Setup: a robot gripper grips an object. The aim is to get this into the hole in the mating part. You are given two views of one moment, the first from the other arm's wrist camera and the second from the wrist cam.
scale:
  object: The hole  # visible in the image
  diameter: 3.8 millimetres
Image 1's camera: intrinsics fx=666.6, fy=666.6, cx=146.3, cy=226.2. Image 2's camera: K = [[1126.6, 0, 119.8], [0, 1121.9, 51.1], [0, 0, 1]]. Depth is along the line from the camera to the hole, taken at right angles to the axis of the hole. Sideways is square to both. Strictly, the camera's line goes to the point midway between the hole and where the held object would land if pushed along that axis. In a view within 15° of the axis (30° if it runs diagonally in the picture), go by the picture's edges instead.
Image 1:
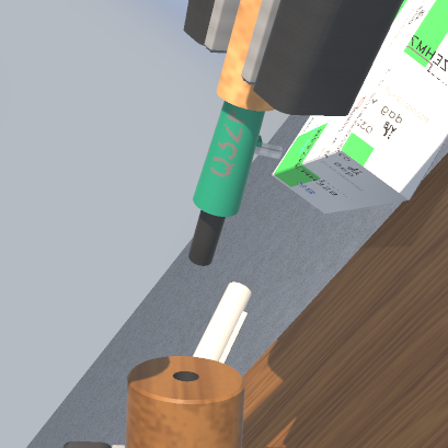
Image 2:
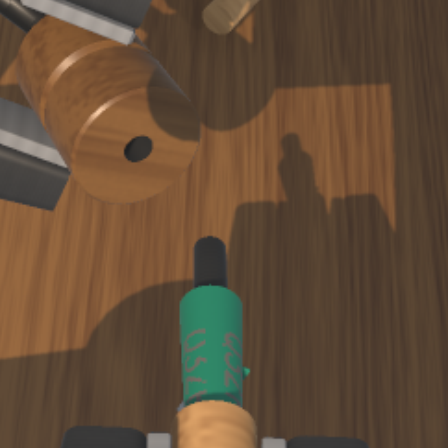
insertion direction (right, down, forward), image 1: [-0.02, 0.99, 0.17]
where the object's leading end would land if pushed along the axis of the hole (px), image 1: x=195, y=370
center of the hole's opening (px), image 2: x=138, y=148

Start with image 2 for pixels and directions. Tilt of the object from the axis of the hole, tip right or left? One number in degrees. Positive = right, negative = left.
22

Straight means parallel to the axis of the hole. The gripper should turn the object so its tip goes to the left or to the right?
So the tip goes to the left.
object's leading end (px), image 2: x=209, y=248
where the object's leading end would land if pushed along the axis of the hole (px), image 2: x=149, y=162
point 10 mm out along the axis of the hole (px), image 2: x=172, y=197
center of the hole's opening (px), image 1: x=185, y=376
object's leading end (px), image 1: x=200, y=258
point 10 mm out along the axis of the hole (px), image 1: x=188, y=308
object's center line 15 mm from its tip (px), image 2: x=211, y=350

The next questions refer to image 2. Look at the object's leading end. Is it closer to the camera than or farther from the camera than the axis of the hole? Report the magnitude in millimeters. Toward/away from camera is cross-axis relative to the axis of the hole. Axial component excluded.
3 mm farther

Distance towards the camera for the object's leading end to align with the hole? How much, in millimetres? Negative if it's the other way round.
3

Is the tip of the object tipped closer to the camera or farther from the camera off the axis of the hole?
farther

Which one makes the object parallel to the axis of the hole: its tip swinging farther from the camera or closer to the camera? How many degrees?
12° closer

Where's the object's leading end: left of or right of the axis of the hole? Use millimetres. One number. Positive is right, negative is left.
0
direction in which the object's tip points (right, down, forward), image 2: [0.05, -0.52, 0.85]
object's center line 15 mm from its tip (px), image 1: x=226, y=166

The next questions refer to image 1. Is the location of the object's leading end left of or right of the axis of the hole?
right

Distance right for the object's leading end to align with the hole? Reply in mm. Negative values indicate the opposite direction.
-1
